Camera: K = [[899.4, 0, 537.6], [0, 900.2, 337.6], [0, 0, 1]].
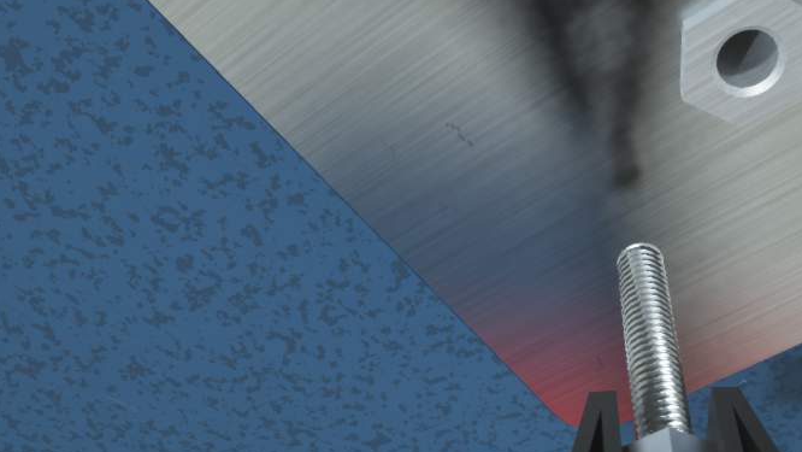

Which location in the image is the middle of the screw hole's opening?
(748, 62)
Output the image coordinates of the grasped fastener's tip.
(639, 260)
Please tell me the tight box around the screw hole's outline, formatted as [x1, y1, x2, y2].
[717, 32, 779, 90]
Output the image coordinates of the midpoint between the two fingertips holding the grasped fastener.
(661, 430)
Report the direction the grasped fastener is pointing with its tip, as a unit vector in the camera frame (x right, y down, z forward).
[0.00, -0.67, 0.74]
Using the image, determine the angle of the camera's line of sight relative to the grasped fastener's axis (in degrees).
38°
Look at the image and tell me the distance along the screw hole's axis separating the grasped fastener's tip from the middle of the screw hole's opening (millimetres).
7 mm
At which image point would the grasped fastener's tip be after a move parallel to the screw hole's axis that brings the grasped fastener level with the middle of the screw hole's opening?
(634, 226)
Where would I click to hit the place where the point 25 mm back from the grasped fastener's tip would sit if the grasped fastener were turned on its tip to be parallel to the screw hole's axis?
(662, 405)
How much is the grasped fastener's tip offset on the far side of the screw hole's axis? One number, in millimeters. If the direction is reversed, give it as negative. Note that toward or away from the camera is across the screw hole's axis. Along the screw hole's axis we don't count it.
18
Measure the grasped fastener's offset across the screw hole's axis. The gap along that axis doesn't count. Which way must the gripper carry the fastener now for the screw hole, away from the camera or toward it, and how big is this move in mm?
Toward the camera, 18 mm.
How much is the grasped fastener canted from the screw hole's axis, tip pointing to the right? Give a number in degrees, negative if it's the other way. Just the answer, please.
1
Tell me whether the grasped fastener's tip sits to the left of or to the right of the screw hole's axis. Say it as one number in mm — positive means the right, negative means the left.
-18
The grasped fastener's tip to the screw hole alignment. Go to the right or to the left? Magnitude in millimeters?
right, 18 mm
